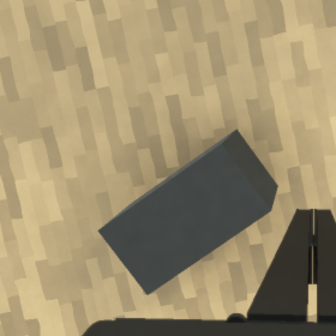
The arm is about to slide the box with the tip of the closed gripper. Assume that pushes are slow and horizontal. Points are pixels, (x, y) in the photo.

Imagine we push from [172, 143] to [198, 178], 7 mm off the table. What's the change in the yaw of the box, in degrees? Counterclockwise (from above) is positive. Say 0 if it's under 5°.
-20
